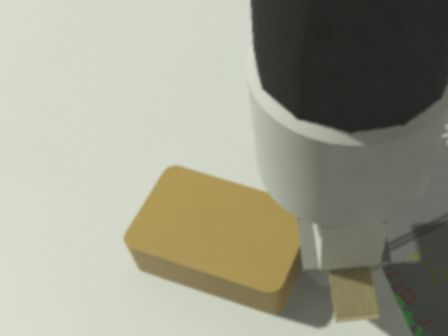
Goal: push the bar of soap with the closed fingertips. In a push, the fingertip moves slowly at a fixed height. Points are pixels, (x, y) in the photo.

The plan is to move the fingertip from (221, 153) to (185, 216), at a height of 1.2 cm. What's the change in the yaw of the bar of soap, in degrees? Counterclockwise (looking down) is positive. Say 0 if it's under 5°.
32
